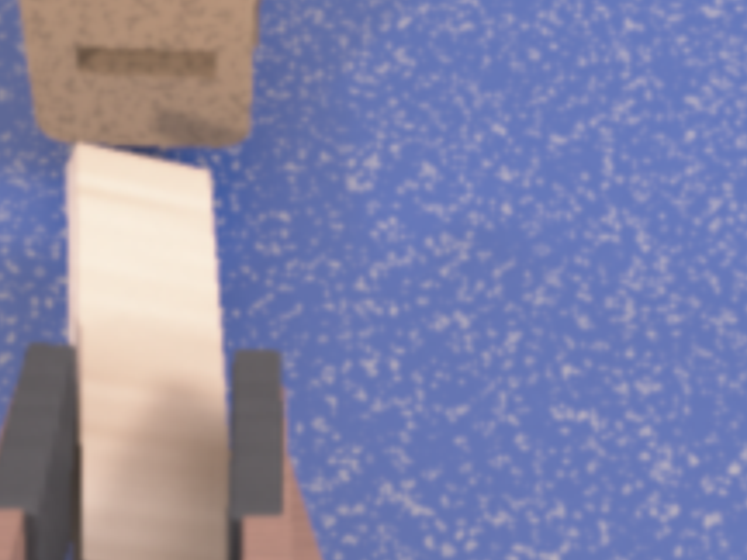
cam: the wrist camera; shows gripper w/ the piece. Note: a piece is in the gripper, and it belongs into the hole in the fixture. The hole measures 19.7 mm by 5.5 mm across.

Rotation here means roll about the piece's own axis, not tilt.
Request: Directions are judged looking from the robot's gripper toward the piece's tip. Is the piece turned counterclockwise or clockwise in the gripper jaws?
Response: Clockwise
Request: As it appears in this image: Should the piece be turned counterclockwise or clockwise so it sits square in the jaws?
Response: Counterclockwise
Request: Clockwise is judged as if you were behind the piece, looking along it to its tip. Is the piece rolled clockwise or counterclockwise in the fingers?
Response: Clockwise
